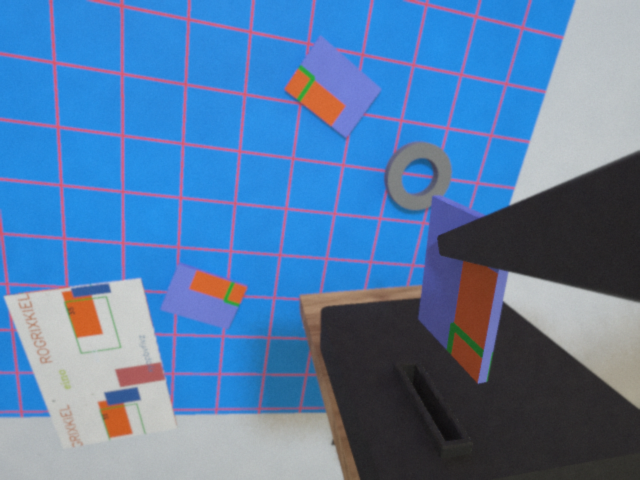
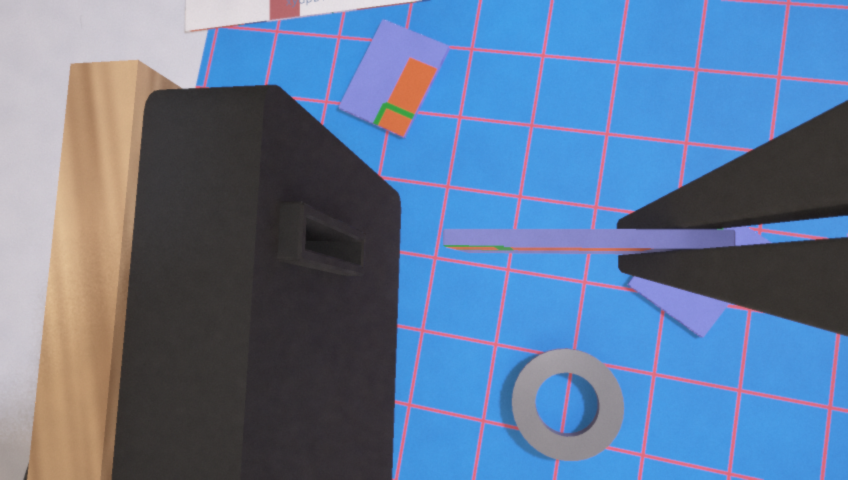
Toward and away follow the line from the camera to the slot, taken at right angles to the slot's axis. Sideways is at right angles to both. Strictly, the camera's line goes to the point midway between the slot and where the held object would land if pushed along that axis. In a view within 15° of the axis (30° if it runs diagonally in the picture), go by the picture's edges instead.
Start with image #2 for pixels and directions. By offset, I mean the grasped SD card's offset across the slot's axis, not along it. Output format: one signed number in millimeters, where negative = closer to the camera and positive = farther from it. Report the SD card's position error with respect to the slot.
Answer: -5.1
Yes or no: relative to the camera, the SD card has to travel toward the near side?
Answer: No
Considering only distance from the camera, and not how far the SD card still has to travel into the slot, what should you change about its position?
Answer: Move it farther from the camera
